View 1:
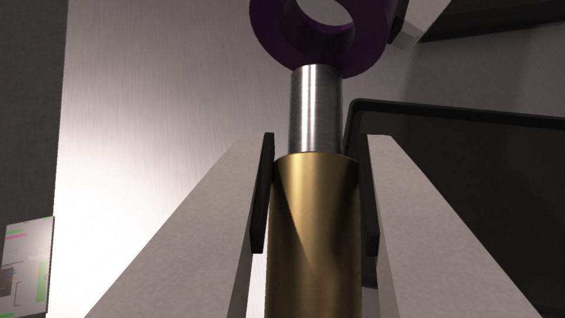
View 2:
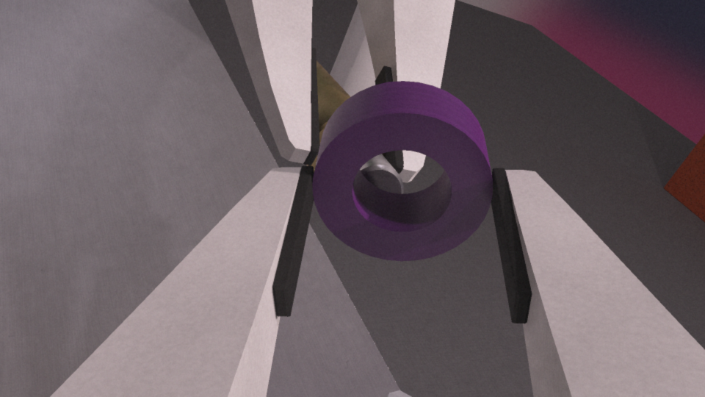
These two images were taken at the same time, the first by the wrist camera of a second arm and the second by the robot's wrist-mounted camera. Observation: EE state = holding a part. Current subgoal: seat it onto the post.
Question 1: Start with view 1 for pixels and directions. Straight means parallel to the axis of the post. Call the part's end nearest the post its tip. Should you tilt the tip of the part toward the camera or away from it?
away
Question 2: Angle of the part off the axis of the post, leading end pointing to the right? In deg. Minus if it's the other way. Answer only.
-15
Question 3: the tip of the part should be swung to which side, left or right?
right
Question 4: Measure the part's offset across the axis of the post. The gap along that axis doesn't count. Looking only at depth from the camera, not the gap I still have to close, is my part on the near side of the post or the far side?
It's on the near side.
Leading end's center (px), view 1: (316, 27)
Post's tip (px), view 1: (316, 75)
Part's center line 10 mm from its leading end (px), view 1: (326, 2)
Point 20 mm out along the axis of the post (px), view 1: (317, 9)
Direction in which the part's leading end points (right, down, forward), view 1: [-0.30, 0.77, -0.57]
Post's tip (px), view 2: (376, 194)
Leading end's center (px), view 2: (402, 156)
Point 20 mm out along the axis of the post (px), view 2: (406, 235)
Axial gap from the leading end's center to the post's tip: 6.3 mm
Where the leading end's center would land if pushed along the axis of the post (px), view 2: (392, 146)
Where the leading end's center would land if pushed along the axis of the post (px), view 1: (315, 50)
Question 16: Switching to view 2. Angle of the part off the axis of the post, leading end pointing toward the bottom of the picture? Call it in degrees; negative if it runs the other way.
-11
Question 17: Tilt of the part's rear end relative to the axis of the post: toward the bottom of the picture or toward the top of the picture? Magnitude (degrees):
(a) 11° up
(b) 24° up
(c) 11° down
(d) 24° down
c
